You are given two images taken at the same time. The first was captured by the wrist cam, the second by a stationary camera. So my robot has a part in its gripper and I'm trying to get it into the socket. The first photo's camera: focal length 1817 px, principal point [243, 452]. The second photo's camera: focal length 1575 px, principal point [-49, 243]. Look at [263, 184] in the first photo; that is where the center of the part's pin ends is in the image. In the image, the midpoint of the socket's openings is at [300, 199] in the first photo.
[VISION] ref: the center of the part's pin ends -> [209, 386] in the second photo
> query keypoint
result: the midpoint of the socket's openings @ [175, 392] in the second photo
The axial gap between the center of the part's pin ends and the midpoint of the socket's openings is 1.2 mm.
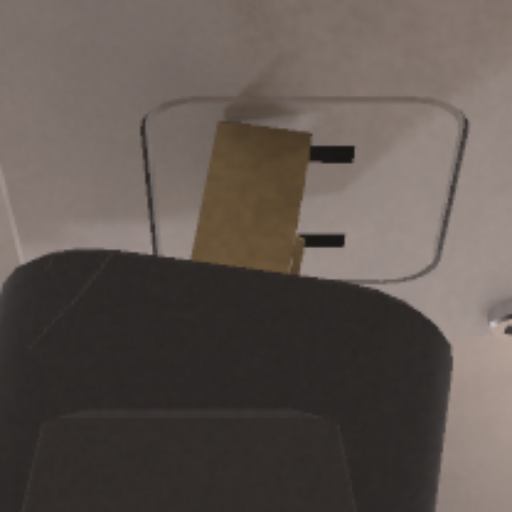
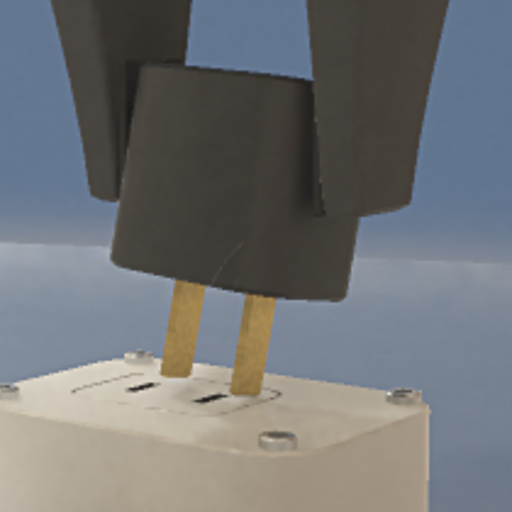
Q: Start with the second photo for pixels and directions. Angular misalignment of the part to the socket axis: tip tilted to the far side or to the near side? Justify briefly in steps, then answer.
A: If it were straight, the part would be seen about 78° from end-on
It's seen about 82° from end-on
Its back end leans 82 - 78 = 4° to the far side, so its tip points to the near side
Final answer: near side
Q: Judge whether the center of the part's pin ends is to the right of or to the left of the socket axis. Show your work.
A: Tip at [209, 386], socket at [175, 392]
Gap along the axis ≈ 1.2 mm
Pushed straight in, it lands at [209, 393]
Its miss has a component of 33.5 px right
Scale that way ≈ 6.64 px/mm
Offset = 33.5 / 6.64 = 5.0 mm
Final answer: right
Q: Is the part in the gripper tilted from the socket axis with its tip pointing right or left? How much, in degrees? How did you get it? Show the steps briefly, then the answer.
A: Tip at [209, 386]
30 mm back along its center line: [241, 190]
If it were straight, that would be at [209, 189]
The difference has a component of 32.6 px right
At about 6.76 px/mm, that's 32.6 / 6.76 = 4.8 mm
Its back end leans asin(4.8 / 30) = 9° that way, so its tip points left
Final answer: 9 deg left
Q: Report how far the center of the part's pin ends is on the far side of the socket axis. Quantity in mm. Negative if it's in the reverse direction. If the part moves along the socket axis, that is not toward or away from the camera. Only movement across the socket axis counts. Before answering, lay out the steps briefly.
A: The second photo: tip at [209, 386], socket at [175, 392]
The first photo: tip at [263, 184], socket at [300, 199]
Let g be the gap along the axis, d the offset away from the second photo's camera, and s the offset to the right in the second photo
s ≈ 5.0 mm
In the second photo it looks 1.1 mm out along the axis: 0.98 g + 0.21 d = 1.1
In the first photo it looks -2.5 mm across the axis (right is positive): -0.84 d - 0.54 s = -2.5
Solving: g = 1.2 mm, d = -0.2 mm
Final answer: -0.2
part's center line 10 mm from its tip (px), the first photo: [241, 307]
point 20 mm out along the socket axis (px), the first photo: [303, 460]
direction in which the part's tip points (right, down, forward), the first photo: [0.15, -0.89, 0.43]
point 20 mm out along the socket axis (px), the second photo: [175, 262]
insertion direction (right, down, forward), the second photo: [0.02, 0.99, 0.12]
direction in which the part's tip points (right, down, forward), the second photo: [-0.15, 0.99, 0.07]
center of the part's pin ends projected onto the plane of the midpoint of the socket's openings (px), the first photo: [263, 169]
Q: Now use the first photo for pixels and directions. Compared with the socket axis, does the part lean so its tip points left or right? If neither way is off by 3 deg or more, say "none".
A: right
